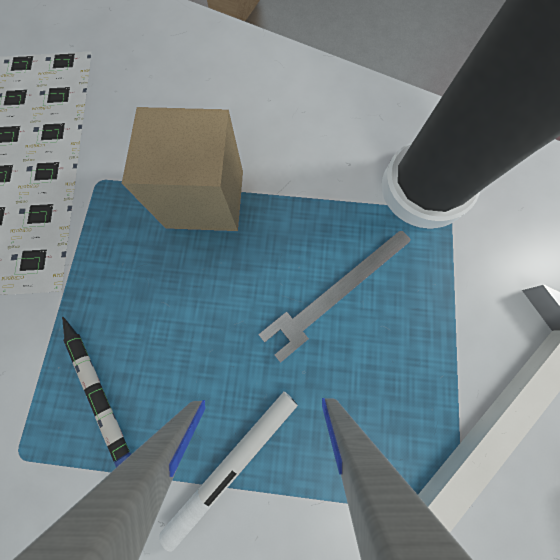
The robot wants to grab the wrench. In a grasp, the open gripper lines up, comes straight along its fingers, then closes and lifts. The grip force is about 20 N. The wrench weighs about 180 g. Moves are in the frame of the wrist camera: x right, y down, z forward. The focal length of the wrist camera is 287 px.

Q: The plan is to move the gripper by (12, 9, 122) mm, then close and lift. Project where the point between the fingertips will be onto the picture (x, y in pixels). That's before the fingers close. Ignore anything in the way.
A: (284, 354)

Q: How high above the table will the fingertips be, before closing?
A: 8 mm

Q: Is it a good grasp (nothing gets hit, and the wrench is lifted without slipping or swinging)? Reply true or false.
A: false

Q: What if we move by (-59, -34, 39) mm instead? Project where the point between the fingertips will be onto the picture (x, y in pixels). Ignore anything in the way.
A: (166, 317)

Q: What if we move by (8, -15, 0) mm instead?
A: (280, 369)
